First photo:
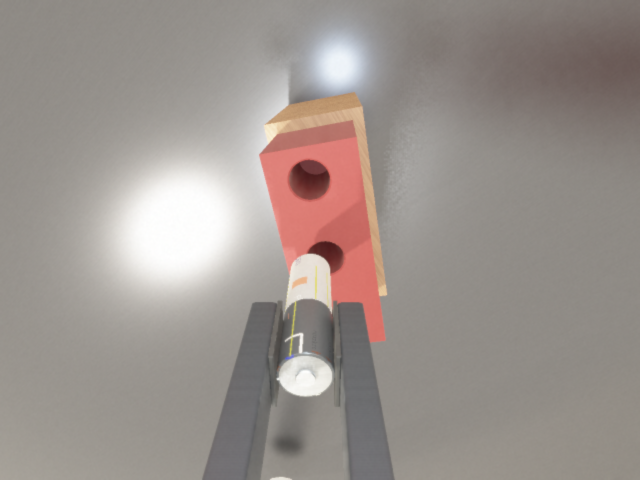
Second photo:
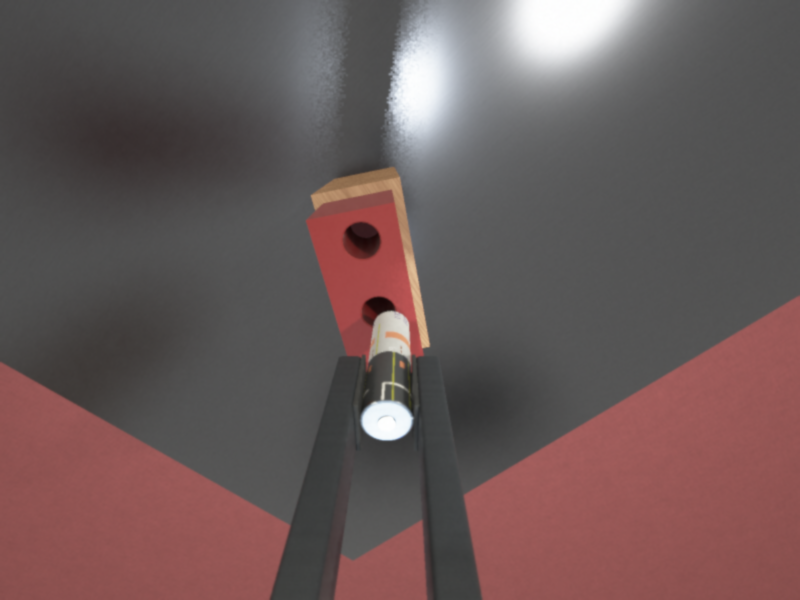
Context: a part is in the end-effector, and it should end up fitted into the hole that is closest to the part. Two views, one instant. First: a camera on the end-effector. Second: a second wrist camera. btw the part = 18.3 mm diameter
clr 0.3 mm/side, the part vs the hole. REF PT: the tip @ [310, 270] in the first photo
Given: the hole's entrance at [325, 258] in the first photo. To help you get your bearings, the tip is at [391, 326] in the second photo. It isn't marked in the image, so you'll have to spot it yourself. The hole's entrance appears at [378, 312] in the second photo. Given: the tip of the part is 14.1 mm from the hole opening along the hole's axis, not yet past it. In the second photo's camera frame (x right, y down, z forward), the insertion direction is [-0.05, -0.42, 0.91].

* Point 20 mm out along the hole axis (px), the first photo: [324, 279]
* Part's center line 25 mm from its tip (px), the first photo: [309, 301]
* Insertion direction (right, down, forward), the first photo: [0.05, -0.43, 0.90]
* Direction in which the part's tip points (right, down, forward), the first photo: [0.00, -0.43, 0.90]
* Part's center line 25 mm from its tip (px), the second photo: [390, 354]
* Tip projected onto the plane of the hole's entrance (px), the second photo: [390, 314]
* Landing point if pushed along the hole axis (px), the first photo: [312, 256]
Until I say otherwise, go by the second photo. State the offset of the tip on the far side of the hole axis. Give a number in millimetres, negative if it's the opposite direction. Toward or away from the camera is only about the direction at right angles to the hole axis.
1.0
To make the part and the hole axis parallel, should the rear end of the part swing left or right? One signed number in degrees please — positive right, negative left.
2.7
